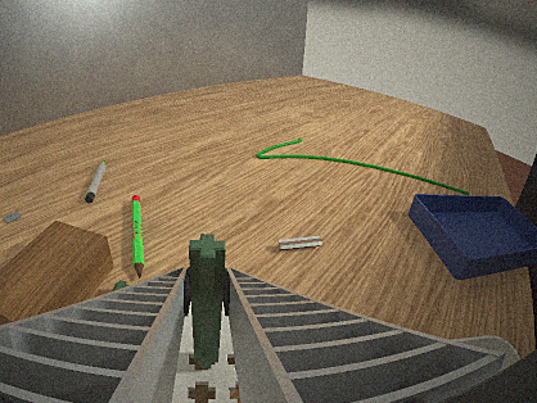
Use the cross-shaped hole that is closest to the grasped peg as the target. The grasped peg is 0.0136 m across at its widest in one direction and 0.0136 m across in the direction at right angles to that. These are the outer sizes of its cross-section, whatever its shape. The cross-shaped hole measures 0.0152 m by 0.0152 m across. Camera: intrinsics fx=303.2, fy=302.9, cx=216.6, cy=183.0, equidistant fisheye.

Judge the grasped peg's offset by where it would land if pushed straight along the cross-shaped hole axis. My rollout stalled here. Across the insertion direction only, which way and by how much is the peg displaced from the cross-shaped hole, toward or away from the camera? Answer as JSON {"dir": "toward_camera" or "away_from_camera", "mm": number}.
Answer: {"dir": "toward_camera", "mm": 2}
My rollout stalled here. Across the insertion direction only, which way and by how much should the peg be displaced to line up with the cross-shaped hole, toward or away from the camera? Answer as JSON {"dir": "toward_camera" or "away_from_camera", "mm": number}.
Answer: {"dir": "away_from_camera", "mm": 2}
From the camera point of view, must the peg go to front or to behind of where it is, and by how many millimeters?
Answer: To behind, 2 mm
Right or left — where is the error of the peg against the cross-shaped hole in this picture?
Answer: Right
